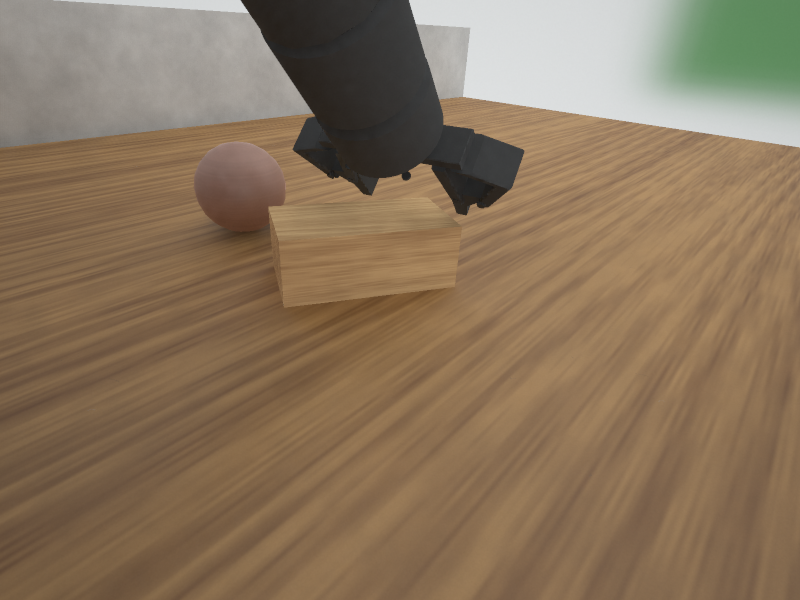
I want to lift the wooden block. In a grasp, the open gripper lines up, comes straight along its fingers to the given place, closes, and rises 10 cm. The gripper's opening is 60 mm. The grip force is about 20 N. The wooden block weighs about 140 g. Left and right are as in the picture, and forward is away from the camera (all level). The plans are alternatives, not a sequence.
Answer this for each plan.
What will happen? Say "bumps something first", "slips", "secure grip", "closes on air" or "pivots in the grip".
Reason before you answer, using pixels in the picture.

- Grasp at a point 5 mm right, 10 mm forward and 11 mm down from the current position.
Open fingertips: (384, 194) and (465, 211)
Their height above the table: 38 mm
Way in: clear.
The fingers overlap it by 14 mm from their tips.
They meet a corner or a slope.
That's too steep for friction to hold.
Answer: slips

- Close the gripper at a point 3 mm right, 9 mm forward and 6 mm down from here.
Open fingertips: (381, 188) and (463, 204)
Their height above the table: 43 mm
Way in: clear.
The fingers overlap it by 7 mm from their tips.
They meet a corner or a slope.
That's too steep for friction to hold.
Answer: slips
